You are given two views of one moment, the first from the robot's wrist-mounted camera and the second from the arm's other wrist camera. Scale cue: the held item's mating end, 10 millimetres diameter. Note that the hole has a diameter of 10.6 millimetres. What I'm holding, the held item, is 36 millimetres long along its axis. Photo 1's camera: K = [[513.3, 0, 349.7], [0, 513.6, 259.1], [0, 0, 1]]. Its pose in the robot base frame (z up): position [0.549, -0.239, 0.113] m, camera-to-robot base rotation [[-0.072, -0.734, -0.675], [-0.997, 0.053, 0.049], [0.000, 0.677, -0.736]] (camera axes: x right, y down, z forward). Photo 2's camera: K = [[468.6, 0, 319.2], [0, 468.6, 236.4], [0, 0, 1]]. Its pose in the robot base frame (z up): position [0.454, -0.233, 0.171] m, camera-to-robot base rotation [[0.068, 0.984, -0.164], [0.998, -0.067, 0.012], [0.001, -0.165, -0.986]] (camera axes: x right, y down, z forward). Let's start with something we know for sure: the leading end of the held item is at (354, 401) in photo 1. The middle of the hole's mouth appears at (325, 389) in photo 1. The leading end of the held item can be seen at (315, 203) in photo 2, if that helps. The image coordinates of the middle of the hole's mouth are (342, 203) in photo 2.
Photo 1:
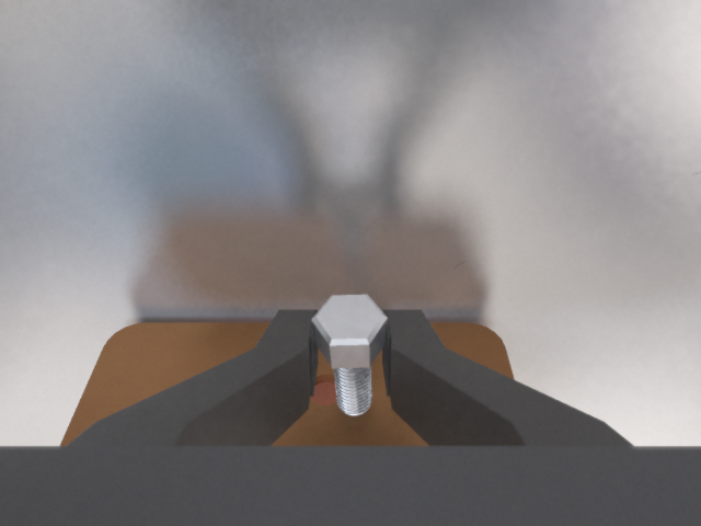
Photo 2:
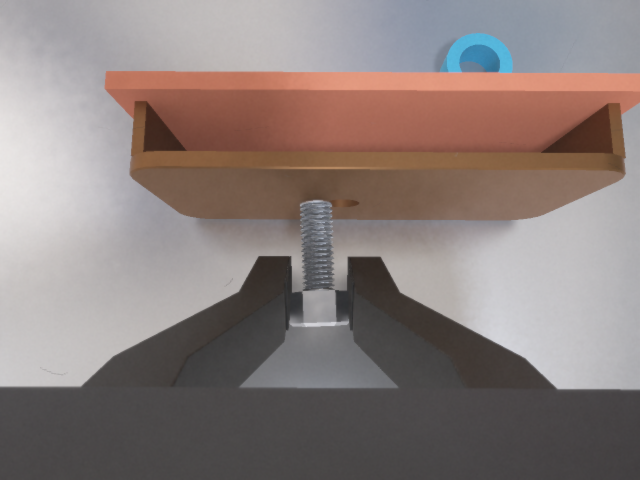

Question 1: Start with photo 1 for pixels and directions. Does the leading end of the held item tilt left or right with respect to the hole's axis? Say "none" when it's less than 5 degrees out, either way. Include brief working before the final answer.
Leading end at (354, 401)
30 mm back along its center line: (350, 333)
If it were straight, that would be at (355, 333)
The difference has a component of 4.9 px left
At about 4.1 px/mm, that's 4.9 / 4.1 = 1.2 mm
Its back end leans asin(1.2 / 30) = 2° that way, so its leading end points right
Answer: none
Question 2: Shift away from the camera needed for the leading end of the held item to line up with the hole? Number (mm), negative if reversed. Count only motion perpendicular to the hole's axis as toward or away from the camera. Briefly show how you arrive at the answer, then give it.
Photo 1: leading end at (354, 401), hole at (325, 389)
Photo 2: leading end at (315, 203), hole at (342, 203)
Let g be the gap along the axis, d the offset away from photo 1's camera, and s the offset to the right in photo 1
s ≈ 8.1 mm
In photo 1 it looks -3.8 mm out along the axis: 0.55 g + 0.83 d - 0.04 s = -3.8
In photo 2 it looks 0.0 mm out along the axis: 0.97 g + 0.23 d = 0.0
Solving: g = 1.2 mm, d = -5.0 mm
Answer: +5.0
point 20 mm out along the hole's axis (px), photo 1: (323, 346)
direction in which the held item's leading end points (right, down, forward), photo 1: [0.04, 0.74, 0.68]
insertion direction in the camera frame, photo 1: [0.00, 0.74, 0.68]
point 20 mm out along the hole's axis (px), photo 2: (342, 267)
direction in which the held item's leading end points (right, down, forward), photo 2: [-0.04, -0.99, 0.16]
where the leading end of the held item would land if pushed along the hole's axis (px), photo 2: (315, 199)
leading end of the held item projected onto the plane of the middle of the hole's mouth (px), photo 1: (354, 403)
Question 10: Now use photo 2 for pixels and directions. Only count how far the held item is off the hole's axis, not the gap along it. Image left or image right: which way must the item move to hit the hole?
Image right
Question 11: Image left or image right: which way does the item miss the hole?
Image left
